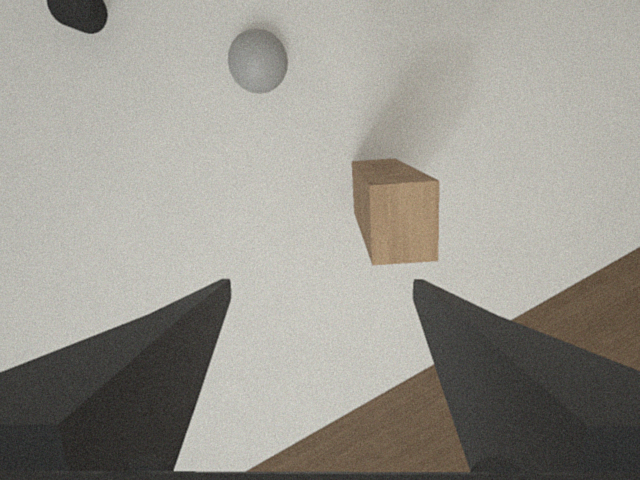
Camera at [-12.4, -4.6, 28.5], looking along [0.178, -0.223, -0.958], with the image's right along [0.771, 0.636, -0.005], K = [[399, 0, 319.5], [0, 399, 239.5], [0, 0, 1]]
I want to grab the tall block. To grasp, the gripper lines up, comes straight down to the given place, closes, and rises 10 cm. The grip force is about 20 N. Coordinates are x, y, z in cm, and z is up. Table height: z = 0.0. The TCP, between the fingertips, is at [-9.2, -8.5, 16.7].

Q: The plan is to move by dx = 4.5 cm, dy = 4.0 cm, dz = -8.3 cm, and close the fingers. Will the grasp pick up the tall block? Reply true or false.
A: false
